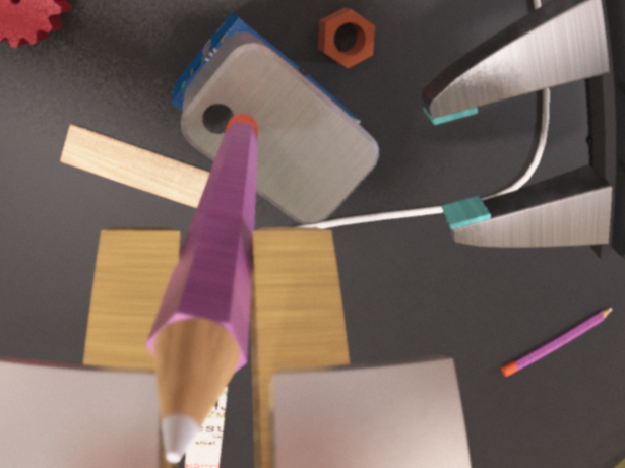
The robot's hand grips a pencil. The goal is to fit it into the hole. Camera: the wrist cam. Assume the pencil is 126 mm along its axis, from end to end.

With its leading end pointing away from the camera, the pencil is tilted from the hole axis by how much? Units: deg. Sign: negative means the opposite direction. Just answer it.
+7
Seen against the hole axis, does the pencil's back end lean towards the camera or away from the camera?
towards
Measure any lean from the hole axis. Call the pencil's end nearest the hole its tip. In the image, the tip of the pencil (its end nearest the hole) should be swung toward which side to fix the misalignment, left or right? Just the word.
left
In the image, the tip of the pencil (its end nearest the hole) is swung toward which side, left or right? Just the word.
right
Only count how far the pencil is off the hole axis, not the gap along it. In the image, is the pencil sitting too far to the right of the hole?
Yes
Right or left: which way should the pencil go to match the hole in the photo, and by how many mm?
Left, 7.3 mm
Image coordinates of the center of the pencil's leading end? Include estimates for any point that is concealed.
(242, 128)
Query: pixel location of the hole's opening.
(218, 118)
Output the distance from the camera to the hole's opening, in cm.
16.4 cm
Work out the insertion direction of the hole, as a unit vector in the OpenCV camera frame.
[-0.03, -0.37, 0.93]
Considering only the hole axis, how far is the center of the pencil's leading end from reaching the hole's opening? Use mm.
11.9 mm
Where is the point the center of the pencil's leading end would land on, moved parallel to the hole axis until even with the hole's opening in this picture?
(239, 118)
